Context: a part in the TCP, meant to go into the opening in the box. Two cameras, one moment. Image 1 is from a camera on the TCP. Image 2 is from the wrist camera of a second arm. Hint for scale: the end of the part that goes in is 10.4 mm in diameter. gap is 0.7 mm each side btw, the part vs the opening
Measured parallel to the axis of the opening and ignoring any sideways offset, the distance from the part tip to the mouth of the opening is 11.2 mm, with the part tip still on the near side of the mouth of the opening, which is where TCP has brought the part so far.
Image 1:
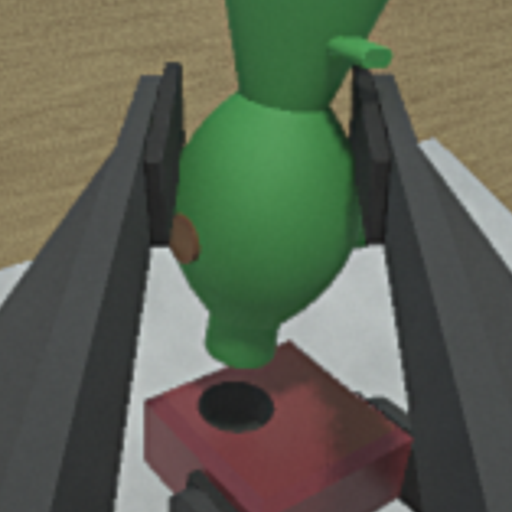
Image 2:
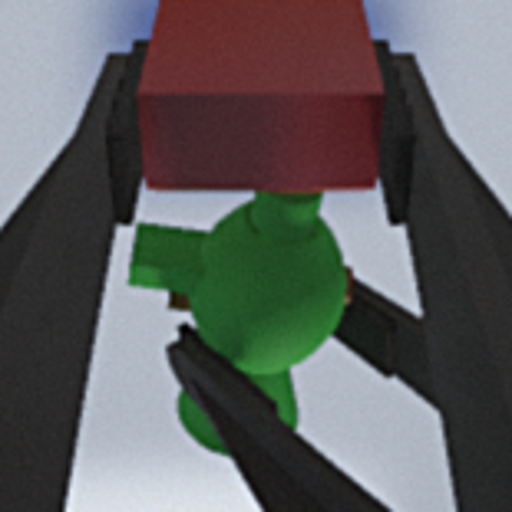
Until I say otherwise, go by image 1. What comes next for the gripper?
Tilt the part's tail end 5.4° left and 7.8° to the near side, pivoting on its tip. Then push it straight in.
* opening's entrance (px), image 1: (236, 406)
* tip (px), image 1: (238, 350)
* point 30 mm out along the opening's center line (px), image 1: (247, 242)
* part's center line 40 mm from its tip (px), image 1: (286, 86)
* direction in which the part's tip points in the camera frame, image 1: [-0.16, 0.94, 0.28]
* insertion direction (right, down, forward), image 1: [-0.07, 0.91, 0.41]
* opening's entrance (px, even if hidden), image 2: (292, 120)
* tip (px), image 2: (291, 182)
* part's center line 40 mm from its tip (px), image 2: (251, 352)
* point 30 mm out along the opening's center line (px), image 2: (288, 275)
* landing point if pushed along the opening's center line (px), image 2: (293, 120)
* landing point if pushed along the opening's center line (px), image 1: (235, 406)

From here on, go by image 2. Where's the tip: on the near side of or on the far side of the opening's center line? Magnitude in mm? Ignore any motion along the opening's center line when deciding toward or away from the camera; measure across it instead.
far side, 0.1 mm
